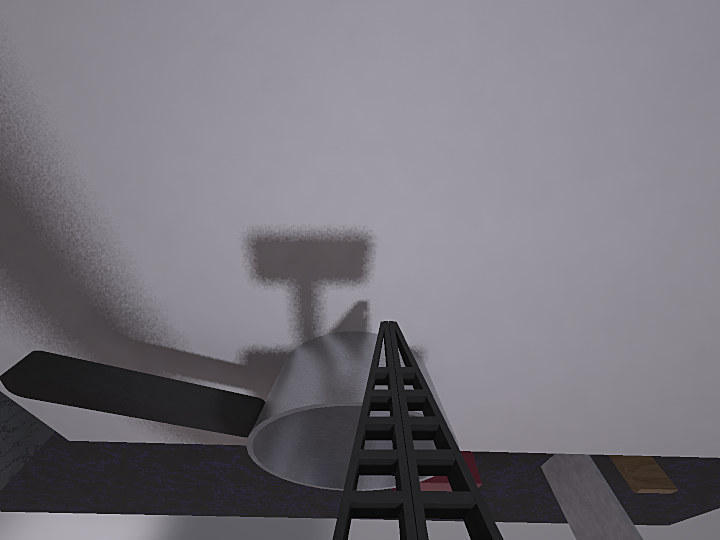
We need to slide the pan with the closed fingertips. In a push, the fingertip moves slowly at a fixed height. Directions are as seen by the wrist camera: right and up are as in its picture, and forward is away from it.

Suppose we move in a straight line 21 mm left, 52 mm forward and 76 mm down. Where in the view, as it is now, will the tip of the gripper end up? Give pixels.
[342, 432]

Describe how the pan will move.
It slides along with almost no turn.

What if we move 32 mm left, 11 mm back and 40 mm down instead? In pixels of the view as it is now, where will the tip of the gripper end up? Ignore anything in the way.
[300, 446]

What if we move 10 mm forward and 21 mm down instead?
[385, 367]

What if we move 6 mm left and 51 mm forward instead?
[368, 306]

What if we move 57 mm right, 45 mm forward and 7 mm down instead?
[478, 320]

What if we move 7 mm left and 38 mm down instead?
[370, 421]

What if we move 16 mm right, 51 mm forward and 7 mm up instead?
[405, 294]

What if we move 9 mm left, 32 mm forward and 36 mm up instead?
[363, 241]
